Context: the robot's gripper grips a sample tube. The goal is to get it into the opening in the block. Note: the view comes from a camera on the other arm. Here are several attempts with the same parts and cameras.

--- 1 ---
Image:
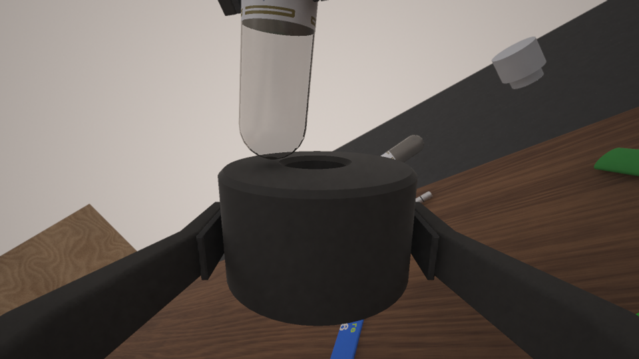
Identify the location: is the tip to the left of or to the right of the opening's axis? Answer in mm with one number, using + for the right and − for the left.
-17
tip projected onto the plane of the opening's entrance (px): (271, 165)
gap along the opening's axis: 3 mm

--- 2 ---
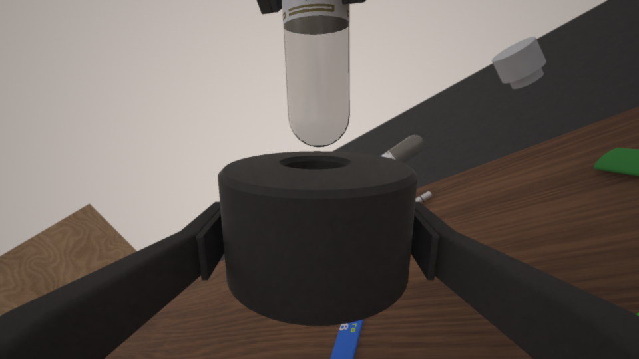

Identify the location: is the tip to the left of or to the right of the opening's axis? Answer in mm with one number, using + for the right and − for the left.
+2
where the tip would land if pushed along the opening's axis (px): (319, 160)
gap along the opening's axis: 6 mm

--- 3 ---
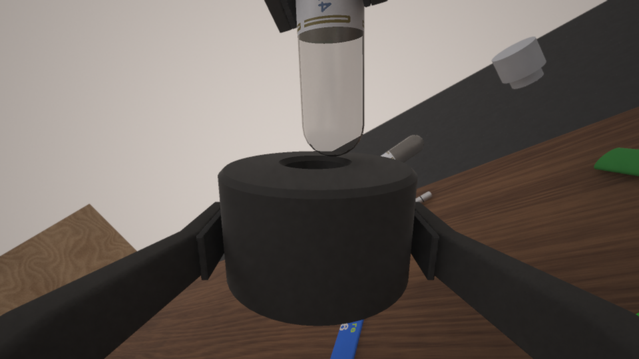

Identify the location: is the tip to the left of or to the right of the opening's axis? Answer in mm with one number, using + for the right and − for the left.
+7
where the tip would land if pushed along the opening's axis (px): (333, 161)
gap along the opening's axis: 2 mm

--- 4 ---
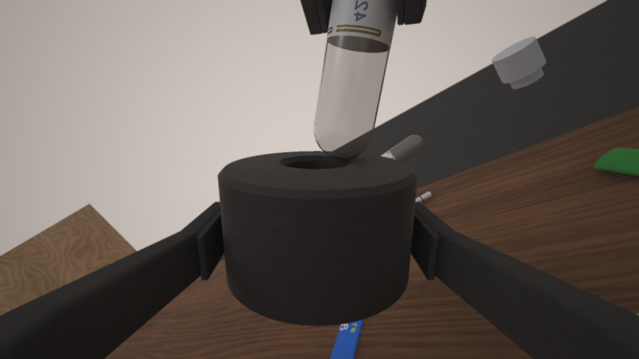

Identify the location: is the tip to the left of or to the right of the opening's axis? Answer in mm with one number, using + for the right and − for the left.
+9
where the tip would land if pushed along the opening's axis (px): (338, 159)
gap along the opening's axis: 1 mm

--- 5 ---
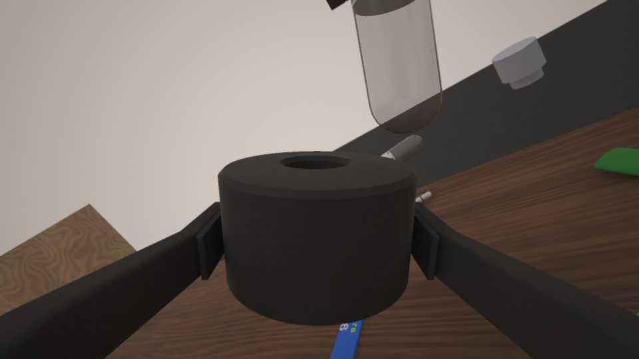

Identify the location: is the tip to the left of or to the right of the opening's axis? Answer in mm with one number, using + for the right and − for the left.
+34
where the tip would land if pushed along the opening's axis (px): (406, 167)
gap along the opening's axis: 12 mm

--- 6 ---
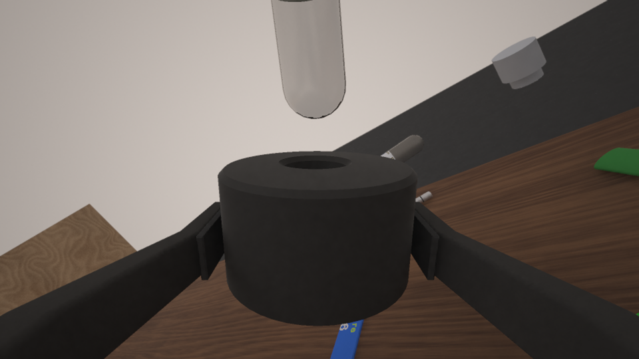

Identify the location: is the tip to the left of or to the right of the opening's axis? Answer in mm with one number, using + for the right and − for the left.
+1
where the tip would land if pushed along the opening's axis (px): (317, 160)
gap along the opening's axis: 17 mm

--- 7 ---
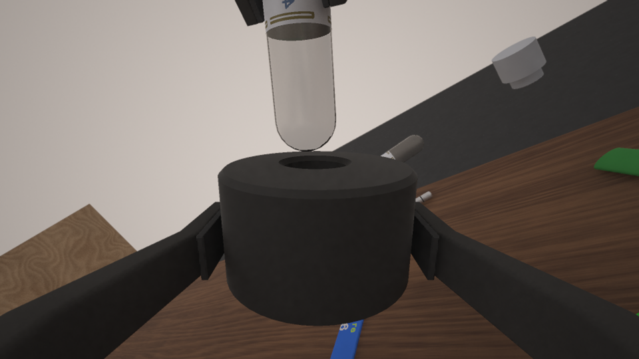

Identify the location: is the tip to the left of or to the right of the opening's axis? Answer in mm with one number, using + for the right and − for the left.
-3
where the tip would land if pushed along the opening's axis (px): (308, 160)
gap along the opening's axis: 4 mm
